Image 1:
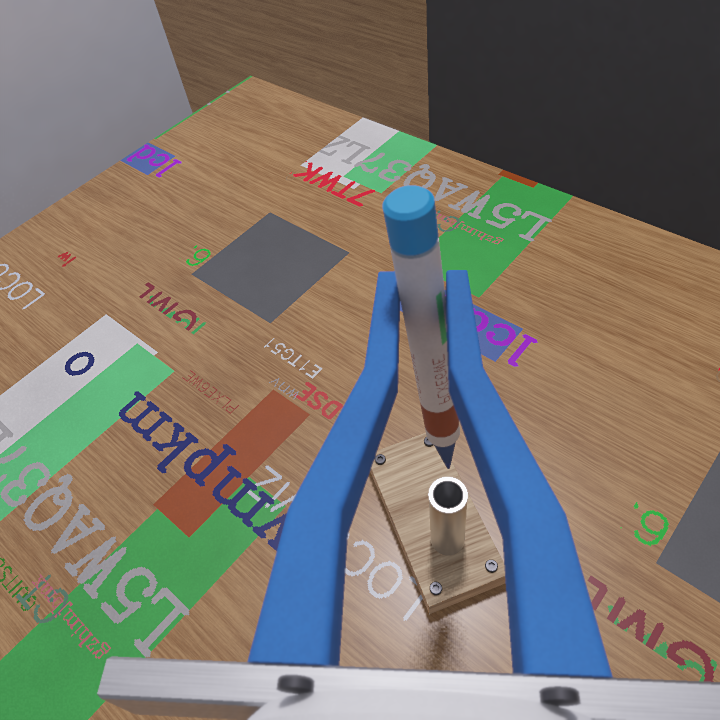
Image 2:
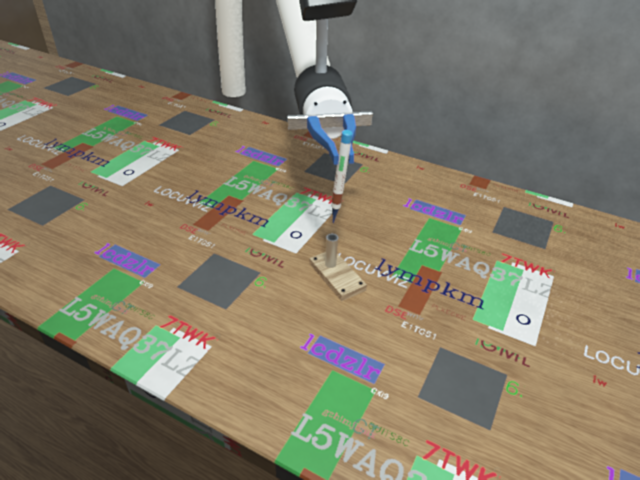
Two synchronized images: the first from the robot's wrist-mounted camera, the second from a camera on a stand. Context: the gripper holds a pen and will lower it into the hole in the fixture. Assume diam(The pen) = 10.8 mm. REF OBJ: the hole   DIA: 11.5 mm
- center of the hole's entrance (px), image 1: (448, 494)
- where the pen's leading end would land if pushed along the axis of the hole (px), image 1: (448, 494)
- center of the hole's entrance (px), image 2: (332, 237)
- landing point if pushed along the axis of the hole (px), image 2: (332, 237)
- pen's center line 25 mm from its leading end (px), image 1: (442, 430)
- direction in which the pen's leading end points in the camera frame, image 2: [-0.11, 0.77, 0.63]
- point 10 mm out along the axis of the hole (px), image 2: (332, 230)
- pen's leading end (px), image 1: (448, 467)
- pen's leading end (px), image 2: (333, 223)

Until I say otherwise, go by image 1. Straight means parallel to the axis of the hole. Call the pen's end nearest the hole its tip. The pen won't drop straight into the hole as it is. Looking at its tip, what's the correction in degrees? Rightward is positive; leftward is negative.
-4°
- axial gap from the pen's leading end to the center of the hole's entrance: 21.3 mm
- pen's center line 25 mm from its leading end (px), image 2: (335, 205)
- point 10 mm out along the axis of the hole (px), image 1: (448, 482)

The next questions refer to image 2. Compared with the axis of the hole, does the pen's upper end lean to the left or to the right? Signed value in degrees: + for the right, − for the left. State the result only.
4

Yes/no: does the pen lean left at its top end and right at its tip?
no
